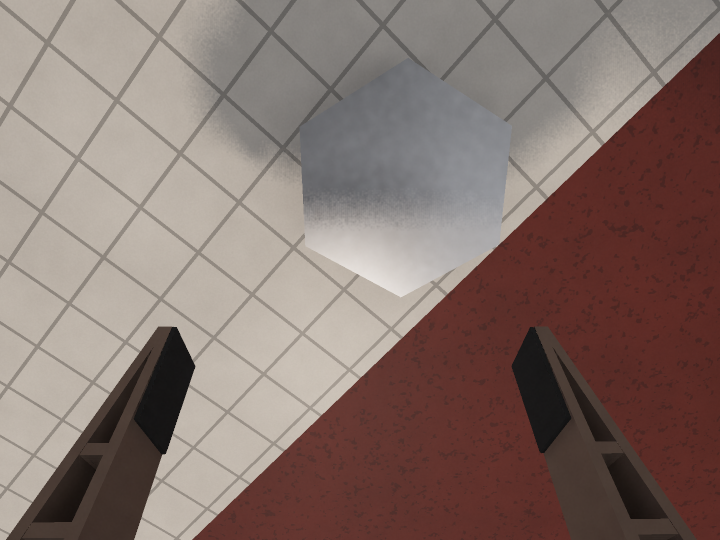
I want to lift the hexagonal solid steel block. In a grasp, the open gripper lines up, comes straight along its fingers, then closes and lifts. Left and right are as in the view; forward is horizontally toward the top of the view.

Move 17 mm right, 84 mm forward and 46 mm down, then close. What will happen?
The fingers miss it, and close on air.
